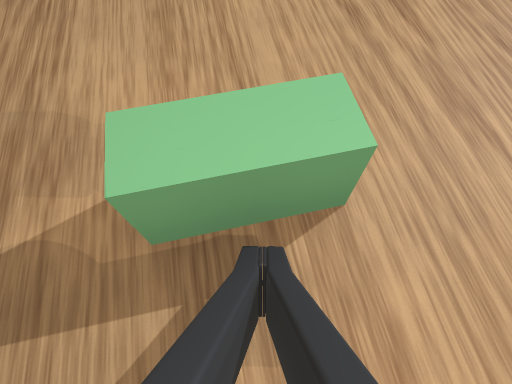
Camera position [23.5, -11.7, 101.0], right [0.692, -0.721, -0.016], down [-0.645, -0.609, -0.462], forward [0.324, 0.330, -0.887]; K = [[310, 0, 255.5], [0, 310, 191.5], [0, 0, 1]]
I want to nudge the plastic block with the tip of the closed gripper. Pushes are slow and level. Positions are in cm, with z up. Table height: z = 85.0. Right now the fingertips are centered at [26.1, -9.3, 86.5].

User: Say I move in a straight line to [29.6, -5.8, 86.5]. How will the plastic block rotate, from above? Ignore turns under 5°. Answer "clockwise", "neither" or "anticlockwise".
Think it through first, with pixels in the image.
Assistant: The push goes from [262, 269] to [260, 176].
In the image, it goes mostly up.
The center of mass is at [240, 164]. Projected to the push's height, it's at [241, 177].
The push's line passes right of the center of mass.
Pushing up, right of the center of mass, turns it counterclockwise.
Answer: anticlockwise

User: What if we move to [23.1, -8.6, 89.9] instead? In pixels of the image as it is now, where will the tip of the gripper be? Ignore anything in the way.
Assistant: [187, 294]
